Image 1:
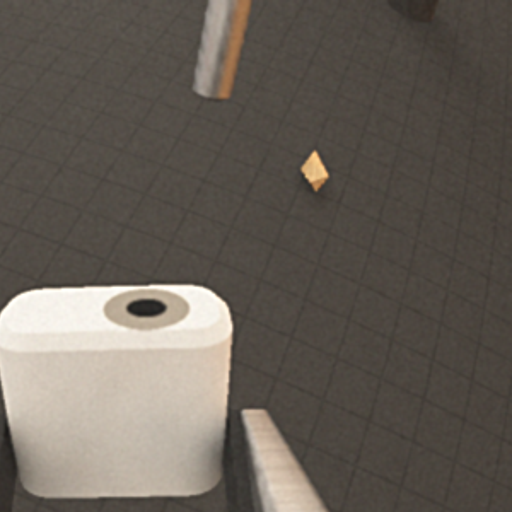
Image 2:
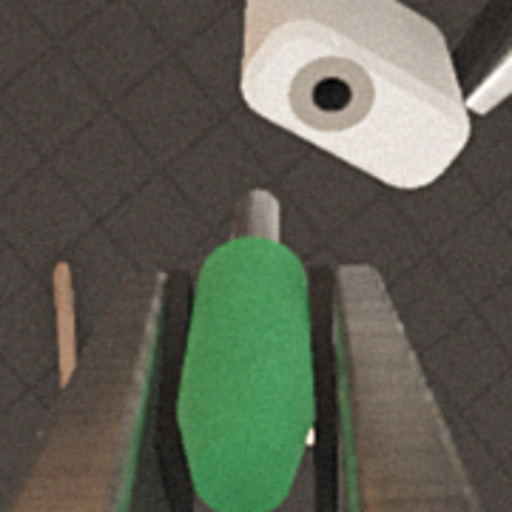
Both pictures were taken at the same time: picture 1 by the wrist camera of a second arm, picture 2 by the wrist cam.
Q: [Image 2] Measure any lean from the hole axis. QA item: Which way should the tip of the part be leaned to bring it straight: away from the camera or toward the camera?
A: The tip should be leaned 15° toward the camera.
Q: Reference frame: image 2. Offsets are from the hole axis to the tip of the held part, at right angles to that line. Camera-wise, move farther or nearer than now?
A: Farther
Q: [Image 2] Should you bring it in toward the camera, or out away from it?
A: Out away from it
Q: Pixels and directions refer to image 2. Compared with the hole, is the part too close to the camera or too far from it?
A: Too close
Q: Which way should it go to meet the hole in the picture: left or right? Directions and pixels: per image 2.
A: Right
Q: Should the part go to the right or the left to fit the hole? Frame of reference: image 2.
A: It should go to the right.
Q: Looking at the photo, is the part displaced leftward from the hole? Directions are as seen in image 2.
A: Yes
